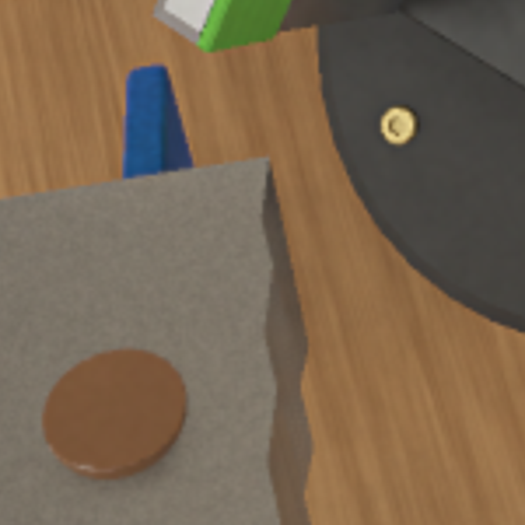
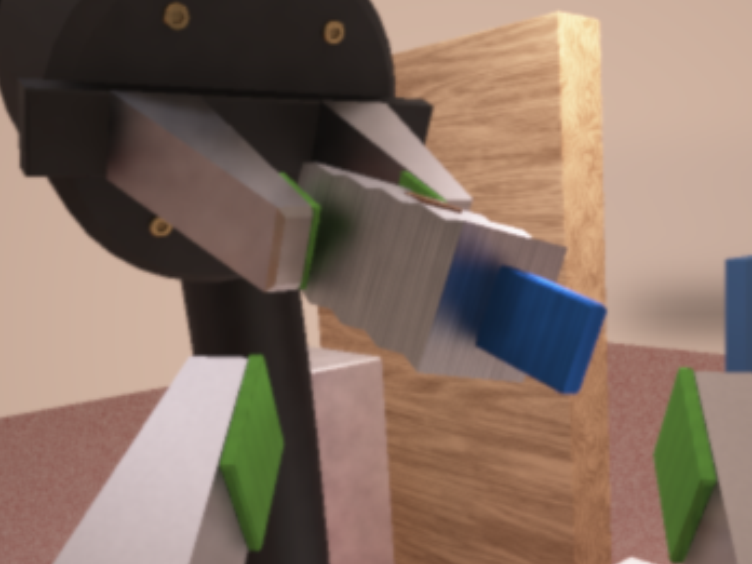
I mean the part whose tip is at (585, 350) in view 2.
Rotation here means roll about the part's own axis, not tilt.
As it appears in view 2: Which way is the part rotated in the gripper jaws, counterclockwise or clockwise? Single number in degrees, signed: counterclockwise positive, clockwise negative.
-14.0
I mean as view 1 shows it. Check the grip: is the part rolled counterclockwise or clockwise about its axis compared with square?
Counterclockwise
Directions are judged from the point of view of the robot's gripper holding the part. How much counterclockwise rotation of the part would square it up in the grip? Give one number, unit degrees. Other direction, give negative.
-14.0
